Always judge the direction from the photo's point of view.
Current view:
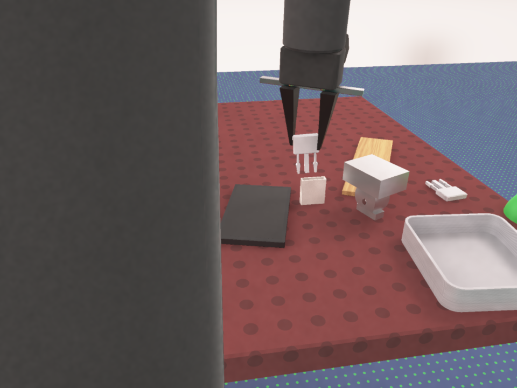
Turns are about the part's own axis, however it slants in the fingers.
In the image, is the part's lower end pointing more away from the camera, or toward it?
away
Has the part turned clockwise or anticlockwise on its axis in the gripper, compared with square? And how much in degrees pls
anticlockwise, 23°
